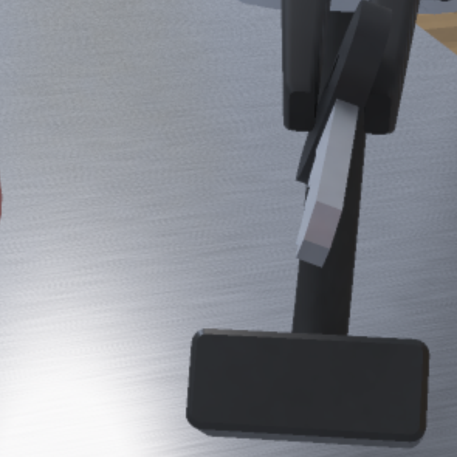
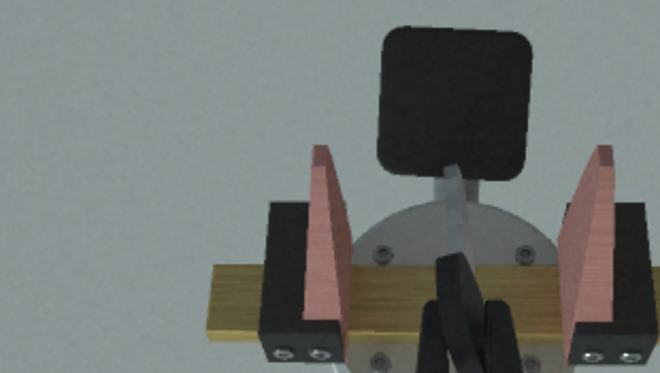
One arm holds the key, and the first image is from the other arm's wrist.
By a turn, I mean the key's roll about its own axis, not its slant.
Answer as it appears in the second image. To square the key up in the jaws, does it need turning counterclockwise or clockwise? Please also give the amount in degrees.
18.4° clockwise
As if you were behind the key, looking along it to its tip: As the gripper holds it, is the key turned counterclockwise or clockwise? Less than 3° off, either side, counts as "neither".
Counterclockwise
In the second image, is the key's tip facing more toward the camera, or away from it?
Away
